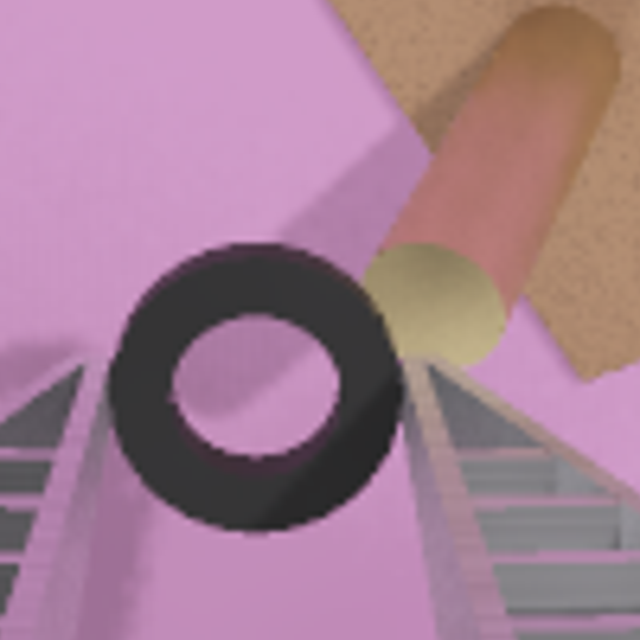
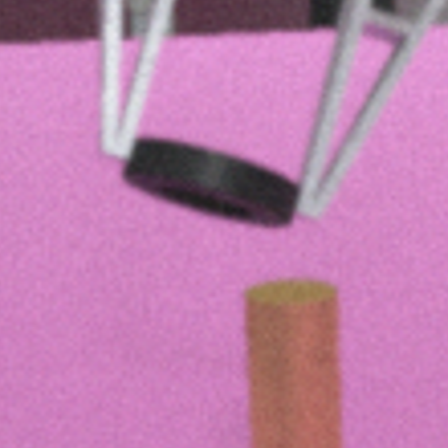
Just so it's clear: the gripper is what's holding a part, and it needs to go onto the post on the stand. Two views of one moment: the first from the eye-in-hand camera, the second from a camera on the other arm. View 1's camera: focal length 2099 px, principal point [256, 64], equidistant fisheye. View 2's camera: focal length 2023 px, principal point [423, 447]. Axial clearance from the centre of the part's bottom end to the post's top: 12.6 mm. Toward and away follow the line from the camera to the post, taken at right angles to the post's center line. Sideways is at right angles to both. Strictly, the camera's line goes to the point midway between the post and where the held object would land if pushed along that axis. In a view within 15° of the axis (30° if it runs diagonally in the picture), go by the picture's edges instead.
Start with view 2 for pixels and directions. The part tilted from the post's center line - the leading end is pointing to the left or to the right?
Left

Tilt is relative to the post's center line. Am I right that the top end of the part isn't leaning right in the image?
No

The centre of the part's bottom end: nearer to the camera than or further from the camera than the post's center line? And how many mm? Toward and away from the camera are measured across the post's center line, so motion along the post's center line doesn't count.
2.1 mm nearer

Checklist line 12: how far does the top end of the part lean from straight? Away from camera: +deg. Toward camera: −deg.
22°

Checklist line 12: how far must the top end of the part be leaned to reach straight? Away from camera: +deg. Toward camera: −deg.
-22°

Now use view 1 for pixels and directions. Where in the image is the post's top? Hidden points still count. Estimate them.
[431, 307]

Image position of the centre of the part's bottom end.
[255, 378]

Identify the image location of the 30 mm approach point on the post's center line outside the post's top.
[308, 534]

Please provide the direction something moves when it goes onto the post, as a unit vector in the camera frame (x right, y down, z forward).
[0.35, -0.44, 0.82]

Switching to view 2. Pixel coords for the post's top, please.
[291, 291]

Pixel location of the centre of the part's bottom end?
[206, 202]

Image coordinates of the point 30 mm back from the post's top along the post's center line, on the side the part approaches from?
[282, 60]

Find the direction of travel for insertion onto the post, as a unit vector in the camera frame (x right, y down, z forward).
[0.01, 0.94, 0.33]

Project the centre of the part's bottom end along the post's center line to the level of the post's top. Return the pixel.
[211, 298]

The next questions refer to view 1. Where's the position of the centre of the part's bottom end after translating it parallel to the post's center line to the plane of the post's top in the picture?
[309, 293]
